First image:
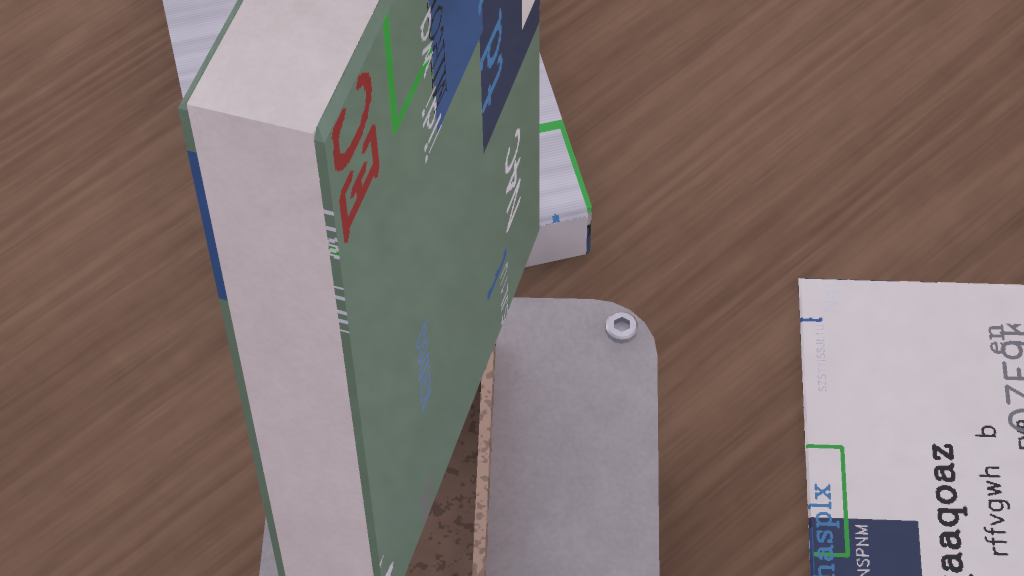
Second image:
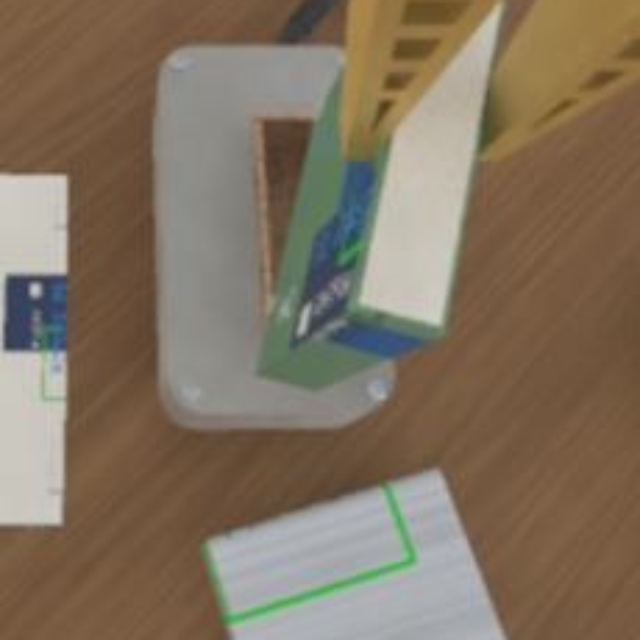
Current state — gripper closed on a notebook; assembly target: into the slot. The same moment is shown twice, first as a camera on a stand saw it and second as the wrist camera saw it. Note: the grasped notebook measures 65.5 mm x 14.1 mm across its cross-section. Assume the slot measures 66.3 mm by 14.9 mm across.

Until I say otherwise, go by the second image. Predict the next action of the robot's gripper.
Swing the notebook's tail end 3.8 deg toward the top of the picture, pivoting on its lower end. Twist it 15.6 deg counterclockwise, as seen from its tail end. Move the notebook 9 mm toward the top of the picture. Then guide it straight in.
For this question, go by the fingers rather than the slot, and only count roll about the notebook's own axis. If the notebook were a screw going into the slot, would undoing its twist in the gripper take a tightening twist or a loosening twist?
It would take a loosening twist of 15.6 degrees.
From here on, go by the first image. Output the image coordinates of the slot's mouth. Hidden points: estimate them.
(421, 530)
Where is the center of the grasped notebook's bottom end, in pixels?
(419, 402)
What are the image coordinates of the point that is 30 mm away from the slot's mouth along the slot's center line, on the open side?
(410, 427)
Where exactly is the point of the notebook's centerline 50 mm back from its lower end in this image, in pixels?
(398, 163)
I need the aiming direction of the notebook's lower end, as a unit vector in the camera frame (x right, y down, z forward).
[0.01, 0.60, 0.80]
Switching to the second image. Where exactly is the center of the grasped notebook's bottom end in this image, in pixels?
(315, 247)
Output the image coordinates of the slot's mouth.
(297, 238)
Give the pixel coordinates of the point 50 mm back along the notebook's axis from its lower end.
(368, 190)
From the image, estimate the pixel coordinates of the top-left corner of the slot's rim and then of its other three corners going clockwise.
(261, 118), (317, 118), (336, 367), (276, 367)
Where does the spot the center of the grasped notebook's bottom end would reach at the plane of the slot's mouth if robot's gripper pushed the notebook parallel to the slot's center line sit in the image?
(299, 271)
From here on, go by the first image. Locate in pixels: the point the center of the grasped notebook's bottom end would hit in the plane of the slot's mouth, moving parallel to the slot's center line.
(426, 475)
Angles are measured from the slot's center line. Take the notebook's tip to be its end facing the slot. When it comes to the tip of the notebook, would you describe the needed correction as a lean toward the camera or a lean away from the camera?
Away
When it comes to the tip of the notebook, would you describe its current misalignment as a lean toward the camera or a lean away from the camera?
Toward
